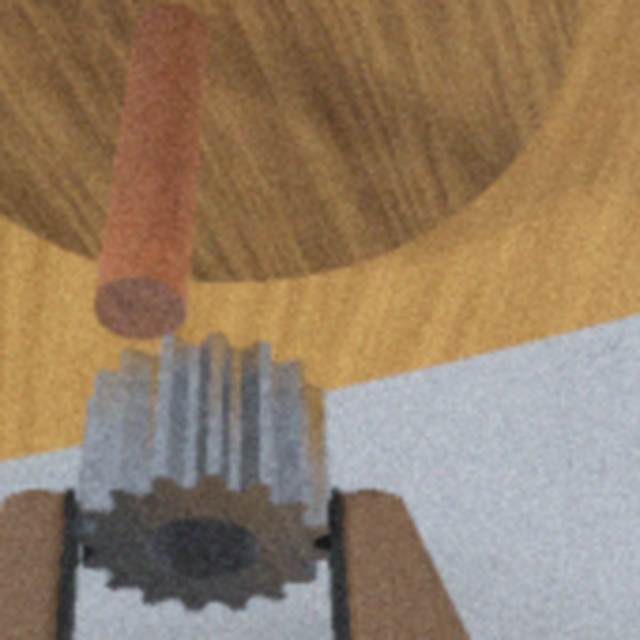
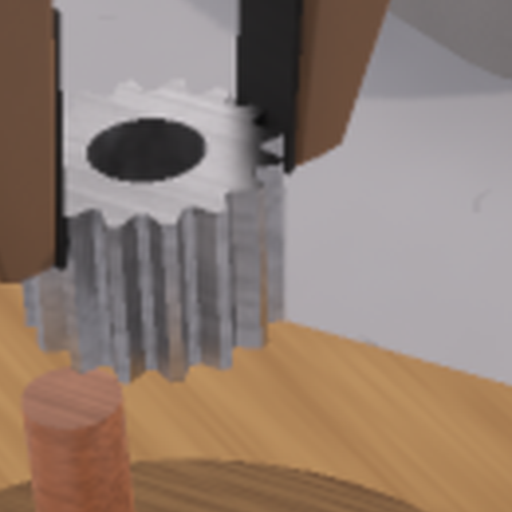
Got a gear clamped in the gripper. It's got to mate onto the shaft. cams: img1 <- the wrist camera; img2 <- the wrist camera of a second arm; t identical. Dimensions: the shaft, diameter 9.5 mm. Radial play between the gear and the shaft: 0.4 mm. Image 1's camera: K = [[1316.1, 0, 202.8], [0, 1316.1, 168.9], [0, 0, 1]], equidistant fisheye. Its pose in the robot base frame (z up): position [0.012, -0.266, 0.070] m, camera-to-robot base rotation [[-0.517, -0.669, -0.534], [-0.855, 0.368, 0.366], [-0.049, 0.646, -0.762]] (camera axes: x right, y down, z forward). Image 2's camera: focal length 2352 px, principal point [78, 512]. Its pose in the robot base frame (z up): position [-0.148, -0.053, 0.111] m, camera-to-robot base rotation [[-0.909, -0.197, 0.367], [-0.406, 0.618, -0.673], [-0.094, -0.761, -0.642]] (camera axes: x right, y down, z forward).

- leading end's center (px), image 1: [207, 410]
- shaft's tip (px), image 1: [139, 309]
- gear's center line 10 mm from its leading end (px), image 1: [204, 493]
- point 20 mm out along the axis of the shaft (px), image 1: [122, 466]
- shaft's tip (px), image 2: [71, 397]
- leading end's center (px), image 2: [155, 304]
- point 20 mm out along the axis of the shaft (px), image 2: [49, 215]
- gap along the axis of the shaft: 9 mm
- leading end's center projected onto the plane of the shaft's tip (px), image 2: [163, 386]
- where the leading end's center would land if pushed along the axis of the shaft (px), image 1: [211, 341]
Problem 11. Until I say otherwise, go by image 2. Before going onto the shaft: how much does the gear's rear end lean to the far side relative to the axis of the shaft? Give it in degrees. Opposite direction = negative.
0
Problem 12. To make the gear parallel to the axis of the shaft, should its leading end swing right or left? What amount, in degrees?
right, 1°
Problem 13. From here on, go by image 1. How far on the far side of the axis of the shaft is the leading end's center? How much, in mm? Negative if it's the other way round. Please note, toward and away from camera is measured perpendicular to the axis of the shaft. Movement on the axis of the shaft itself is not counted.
4
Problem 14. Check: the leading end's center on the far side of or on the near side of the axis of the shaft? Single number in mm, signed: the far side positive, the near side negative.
4
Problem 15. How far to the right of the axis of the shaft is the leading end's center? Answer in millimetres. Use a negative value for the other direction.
8
